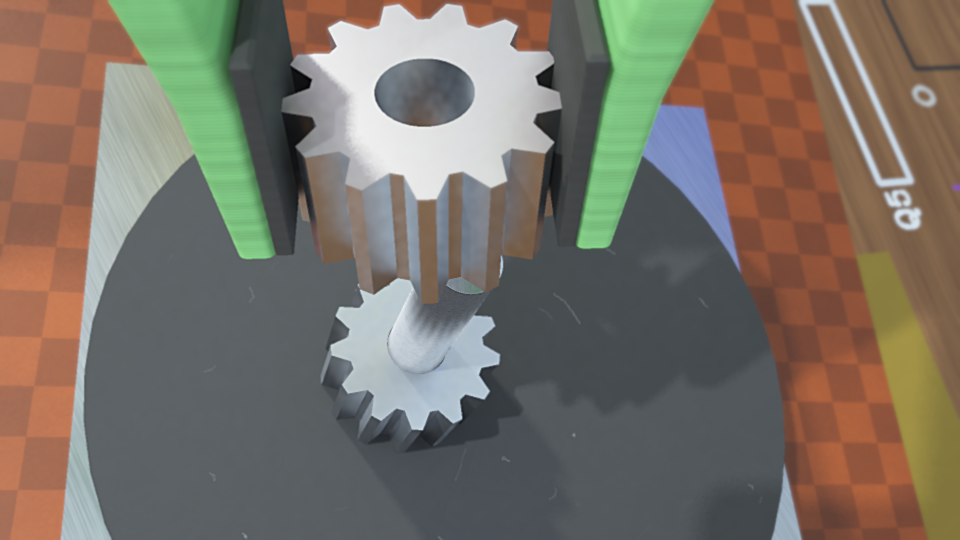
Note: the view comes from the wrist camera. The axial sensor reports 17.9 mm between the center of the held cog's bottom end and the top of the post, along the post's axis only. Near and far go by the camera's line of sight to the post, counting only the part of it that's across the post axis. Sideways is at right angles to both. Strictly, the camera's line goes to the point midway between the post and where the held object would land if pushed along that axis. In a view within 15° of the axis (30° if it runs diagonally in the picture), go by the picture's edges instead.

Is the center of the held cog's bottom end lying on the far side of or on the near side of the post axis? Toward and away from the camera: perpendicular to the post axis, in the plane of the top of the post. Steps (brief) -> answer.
Leading end at (427, 200), post at (467, 260)
Gap along the axis ≈ 17.9 mm
Pushed straight on, it lands at (402, 258)
Its miss has a component of 27.8 px to the near side
Scale that way ≈ 5.99 px/mm
Offset = 27.8 / 5.99 = 4.6 mm
=> Near side
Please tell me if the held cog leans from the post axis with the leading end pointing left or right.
Right
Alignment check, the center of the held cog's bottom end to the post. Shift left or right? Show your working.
Leading end at (427, 200), post at (467, 260)
Gap along the axis ≈ 17.9 mm
Pushed straight on, it lands at (402, 258)
Its miss has a component of 58.5 px left
Scale that way ≈ 6.77 px/mm
Offset = 58.5 / 6.77 = 8.6 mm
=> Right
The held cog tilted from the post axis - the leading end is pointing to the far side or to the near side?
Near side
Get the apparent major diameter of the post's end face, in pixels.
74 px
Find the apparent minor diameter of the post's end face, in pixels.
64 px
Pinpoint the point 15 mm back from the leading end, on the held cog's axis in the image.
(425, 115)
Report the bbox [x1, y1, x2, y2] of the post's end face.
[431, 227, 502, 293]
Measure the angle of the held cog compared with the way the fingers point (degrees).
0°
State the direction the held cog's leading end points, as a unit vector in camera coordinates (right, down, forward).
[-0.02, 0.61, 0.79]
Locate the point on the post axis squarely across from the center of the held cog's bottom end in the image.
(500, 204)
